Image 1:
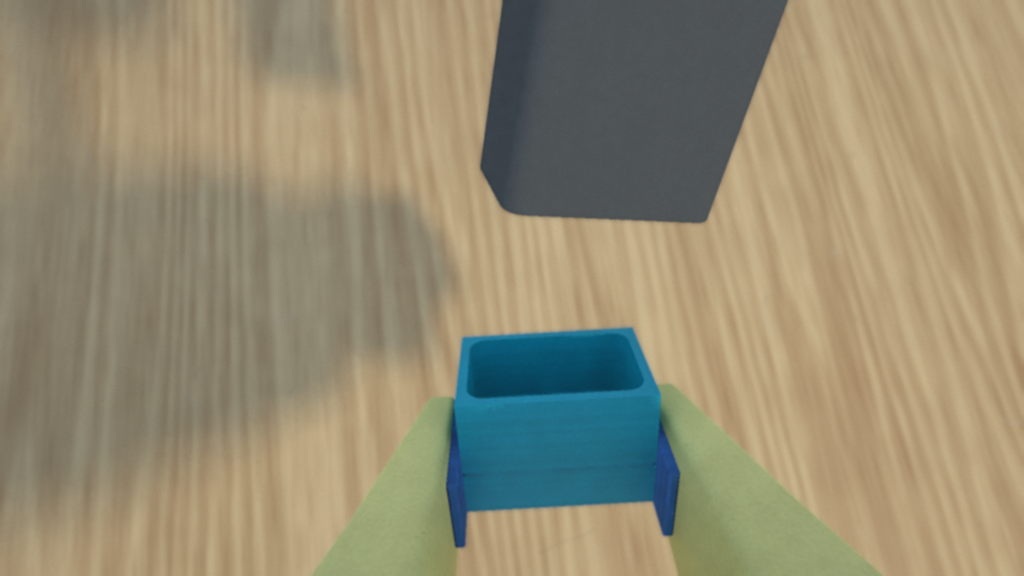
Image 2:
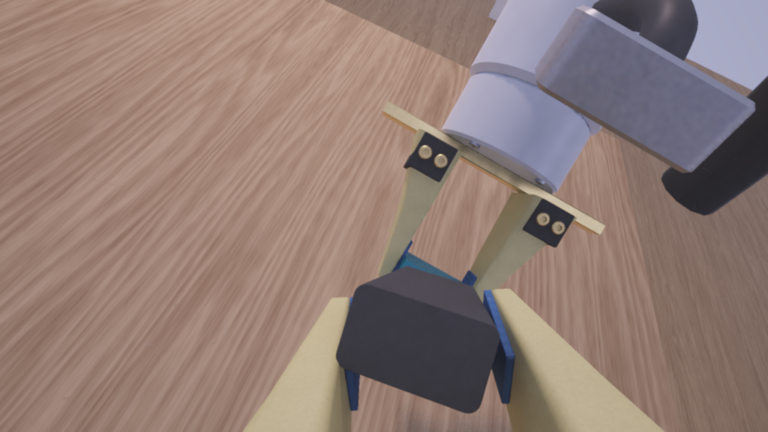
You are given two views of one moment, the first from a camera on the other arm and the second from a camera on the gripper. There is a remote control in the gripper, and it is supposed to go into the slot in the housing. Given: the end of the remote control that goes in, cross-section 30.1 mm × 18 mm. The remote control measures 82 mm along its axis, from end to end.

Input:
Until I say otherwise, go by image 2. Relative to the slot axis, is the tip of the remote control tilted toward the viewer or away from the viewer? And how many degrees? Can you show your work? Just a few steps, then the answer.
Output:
Tip at (433, 298)
50 mm back along its center line: (425, 319)
If it were straight, that would be at (450, 354)
The difference has a component of 37.8 px toward the viewer
At about 3.54 px/mm, that's 37.8 / 3.54 = 10.7 mm
Its back end leans asin(10.7 / 50) = 12° that way, so its tip points away from the viewer
So: Away, 12 deg
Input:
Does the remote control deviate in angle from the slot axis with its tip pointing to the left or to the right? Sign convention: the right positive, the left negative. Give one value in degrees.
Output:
5
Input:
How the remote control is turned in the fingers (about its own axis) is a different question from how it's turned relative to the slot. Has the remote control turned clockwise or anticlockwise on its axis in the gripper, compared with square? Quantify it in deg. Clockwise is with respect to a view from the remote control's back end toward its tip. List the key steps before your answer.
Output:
Across its tip, its midline runs from (396, 286) to (471, 310)
Square in the fingers, that would run from (394, 299) to (472, 296)
So it's rolled about 20° clockwise
So: Clockwise, 20 deg
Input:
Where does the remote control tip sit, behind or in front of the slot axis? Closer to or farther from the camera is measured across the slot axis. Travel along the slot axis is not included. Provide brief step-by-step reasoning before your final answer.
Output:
Image 2: tip at (433, 298), slot at (426, 298)
Image 1: tip at (590, 192), slot at (551, 363)
Let g be the gap along the axis, d the offset away from image 2's camera, and s the offset to the right in image 2
s ≈ 2.7 mm
In image 2 it looks 0.7 mm out along the axis: 0.31 g + 0.95 d - 0.02 s = 0.7
In image 1 it looks 24.0 mm out along the axis: 0.83 g + 0.36 d - 0.43 s = 24.0
Solving: g = 34.9 mm, d = -10.6 mm
So: In front
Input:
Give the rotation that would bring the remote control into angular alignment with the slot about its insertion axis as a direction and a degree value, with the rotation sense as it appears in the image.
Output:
clockwise 13 deg
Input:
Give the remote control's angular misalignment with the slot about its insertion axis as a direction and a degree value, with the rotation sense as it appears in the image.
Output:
anticlockwise 13 deg
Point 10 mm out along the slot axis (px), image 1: (550, 315)
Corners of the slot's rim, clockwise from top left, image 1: (470, 341), (625, 331), (648, 389), (465, 399)
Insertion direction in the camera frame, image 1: [0.06, 0.90, 0.44]
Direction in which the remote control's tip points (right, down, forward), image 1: [-0.16, 0.84, 0.51]
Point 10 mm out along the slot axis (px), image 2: (428, 304)
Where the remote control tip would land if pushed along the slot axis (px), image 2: (425, 275)
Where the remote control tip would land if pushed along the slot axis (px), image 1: (589, 391)
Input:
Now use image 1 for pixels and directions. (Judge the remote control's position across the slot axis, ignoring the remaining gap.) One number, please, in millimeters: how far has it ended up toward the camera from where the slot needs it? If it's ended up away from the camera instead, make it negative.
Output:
+8.6 mm
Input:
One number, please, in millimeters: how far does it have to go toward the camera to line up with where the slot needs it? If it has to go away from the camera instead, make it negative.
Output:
-8.6 mm
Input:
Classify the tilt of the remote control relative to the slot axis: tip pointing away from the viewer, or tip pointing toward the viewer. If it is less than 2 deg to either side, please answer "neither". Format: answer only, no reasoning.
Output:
Away
